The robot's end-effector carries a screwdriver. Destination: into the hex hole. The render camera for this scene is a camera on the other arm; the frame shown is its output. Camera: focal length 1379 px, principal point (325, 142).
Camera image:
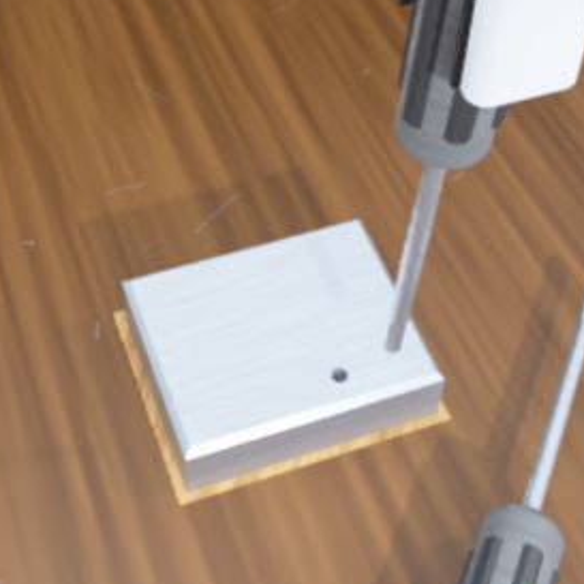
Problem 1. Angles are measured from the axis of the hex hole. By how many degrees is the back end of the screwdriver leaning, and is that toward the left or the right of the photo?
2°, toward the right.
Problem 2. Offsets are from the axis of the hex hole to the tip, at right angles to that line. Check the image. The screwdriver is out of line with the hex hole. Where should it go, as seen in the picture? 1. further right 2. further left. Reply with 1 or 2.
2
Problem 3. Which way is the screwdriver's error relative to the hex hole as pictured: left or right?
Right
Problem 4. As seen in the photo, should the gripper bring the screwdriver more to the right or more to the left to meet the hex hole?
It should bring it more to the left.
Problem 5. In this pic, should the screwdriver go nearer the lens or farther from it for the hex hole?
Farther
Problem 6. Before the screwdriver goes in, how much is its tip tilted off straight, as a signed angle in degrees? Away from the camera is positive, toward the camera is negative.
+4°
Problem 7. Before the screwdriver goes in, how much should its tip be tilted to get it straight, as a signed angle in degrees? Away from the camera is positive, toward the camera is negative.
-4°
